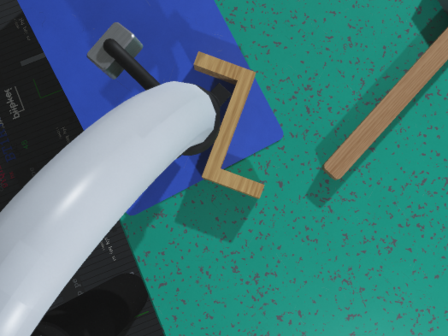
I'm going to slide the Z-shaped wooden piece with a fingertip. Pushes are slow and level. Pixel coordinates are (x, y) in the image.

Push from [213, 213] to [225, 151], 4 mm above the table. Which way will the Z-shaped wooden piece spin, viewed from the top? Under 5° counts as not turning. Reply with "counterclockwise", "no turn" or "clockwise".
no turn
